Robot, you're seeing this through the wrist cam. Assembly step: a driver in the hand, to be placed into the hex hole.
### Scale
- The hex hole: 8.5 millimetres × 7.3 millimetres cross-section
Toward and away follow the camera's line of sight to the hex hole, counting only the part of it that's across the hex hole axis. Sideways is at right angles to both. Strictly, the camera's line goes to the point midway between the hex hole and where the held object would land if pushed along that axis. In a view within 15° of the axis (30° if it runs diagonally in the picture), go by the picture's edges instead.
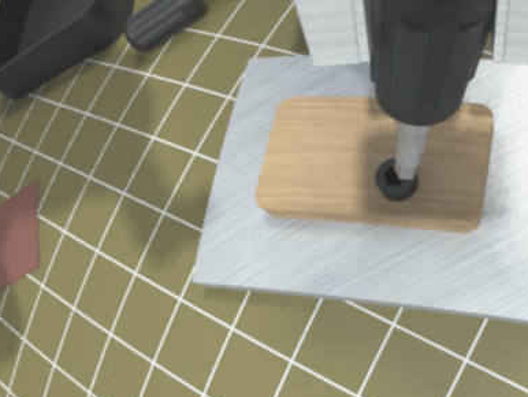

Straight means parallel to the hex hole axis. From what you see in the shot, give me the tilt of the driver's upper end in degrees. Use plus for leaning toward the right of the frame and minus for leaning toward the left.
13°
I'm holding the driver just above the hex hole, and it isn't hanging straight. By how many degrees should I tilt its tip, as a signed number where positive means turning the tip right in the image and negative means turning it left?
13°
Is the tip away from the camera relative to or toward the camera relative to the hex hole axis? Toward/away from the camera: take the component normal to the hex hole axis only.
Toward
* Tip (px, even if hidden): (406, 170)
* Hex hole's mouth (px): (395, 175)
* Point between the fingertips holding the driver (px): (433, 40)
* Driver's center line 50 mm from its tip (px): (419, 87)
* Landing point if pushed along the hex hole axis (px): (411, 181)
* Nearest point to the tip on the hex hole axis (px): (389, 164)
